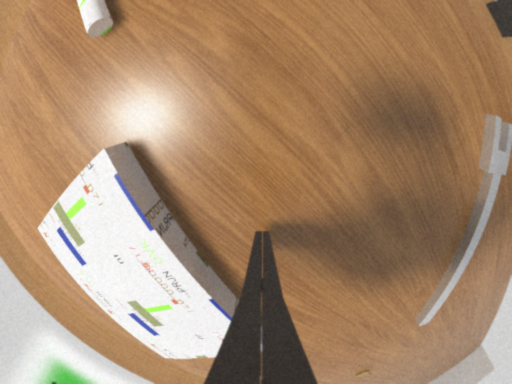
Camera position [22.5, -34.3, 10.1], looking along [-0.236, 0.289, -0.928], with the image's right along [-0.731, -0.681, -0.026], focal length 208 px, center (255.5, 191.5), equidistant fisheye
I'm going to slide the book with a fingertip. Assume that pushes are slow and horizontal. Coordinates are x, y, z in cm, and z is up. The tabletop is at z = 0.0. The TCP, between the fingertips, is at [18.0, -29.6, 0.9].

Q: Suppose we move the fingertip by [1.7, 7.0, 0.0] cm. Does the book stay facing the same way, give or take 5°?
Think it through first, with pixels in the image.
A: The push goes from [262, 242] to [173, 283].
In the image, it goes mostly left.
The center of mass is at [143, 292].
The push's line passes through the center of mass.
Pushing left, through the center of mass, slides it with almost no turn.
Answer: Yes.
